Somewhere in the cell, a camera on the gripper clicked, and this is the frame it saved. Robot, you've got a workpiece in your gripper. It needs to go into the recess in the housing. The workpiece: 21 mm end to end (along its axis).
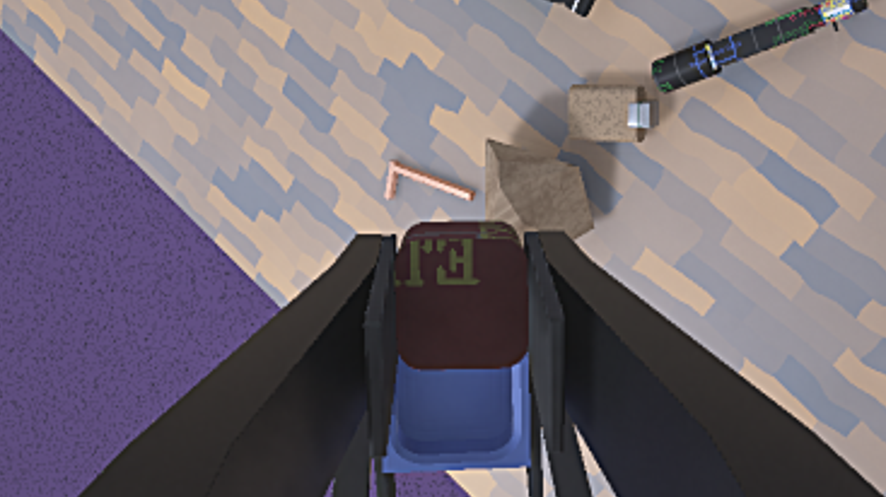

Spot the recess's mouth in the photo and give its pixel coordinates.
(454, 402)
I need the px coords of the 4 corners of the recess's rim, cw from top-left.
(391, 348), (512, 343), (515, 454), (397, 459)
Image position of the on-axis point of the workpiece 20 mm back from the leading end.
(462, 304)
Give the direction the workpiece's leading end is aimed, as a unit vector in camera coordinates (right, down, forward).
[-0.03, -0.12, 0.99]
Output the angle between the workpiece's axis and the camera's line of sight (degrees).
10.7°
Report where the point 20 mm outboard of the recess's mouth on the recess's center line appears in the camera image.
(455, 455)
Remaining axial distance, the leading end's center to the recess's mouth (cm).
0.90 cm
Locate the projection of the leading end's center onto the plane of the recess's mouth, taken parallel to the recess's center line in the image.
(460, 262)
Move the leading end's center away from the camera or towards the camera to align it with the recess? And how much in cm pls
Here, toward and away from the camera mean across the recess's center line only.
Away, 2.66 cm
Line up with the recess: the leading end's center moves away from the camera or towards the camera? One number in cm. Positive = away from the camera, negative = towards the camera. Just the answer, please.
2.66
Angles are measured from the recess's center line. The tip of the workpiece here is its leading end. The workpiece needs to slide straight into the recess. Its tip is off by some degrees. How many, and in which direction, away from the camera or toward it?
7.6 degrees, away from the camera.
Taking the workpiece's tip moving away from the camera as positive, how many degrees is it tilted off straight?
7.6°
